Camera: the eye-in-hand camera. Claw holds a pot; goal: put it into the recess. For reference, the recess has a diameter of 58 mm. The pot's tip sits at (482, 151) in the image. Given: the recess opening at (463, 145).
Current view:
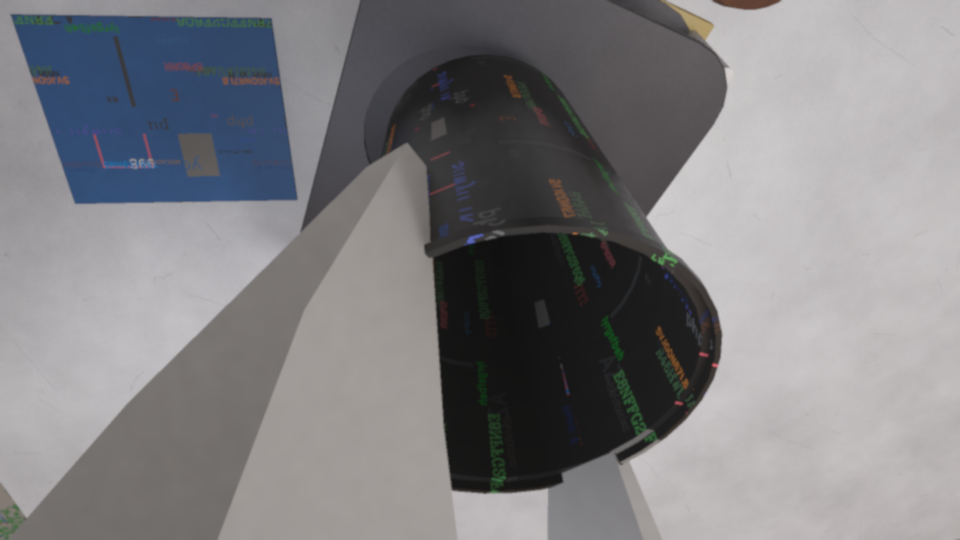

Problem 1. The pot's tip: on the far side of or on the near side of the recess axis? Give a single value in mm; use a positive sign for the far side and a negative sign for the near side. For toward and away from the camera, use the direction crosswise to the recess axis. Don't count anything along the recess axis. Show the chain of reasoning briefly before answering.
Tip at (482, 151), recess at (463, 145)
Gap along the axis ≈ 9.3 mm
Pushed straight in, it lands at (482, 135)
Its miss has a component of 10.1 px to the near side
Scale that way ≈ 3.1 px/mm
Offset = 10.1 / 3.1 = 3.3 mm
=> -3.3
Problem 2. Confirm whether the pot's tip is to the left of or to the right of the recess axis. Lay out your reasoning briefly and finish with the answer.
Tip at (482, 151), recess at (463, 145)
Gap along the axis ≈ 9.3 mm
Pushed straight in, it lands at (482, 135)
Its miss has a component of 18.3 px right
Scale that way ≈ 3.44 px/mm
Offset = 18.3 / 3.44 = 5.3 mm
=> Right
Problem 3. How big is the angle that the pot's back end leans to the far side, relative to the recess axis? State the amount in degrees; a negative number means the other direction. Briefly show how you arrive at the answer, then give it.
If it were straight, the pot would be seen about 29° from end-on
It's seen about 28° from end-on
Its back end leans 29 - 28 = 1° to the near side, so its tip points to the far side
=> -1
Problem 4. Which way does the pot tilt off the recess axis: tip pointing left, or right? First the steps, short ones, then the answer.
Tip at (482, 151)
50 mm back along its center line: (502, 263)
If it were straight, that would be at (485, 269)
The difference has a component of 17.6 px right
At about 4.8 px/mm, that's 17.6 / 4.8 = 3.7 mm
Its back end leans asin(3.7 / 50) = 4° that way, so its tip points left
=> Left
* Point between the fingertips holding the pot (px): (496, 279)
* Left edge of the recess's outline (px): (364, 144)
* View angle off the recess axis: 28°
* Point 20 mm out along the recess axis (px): (462, 181)
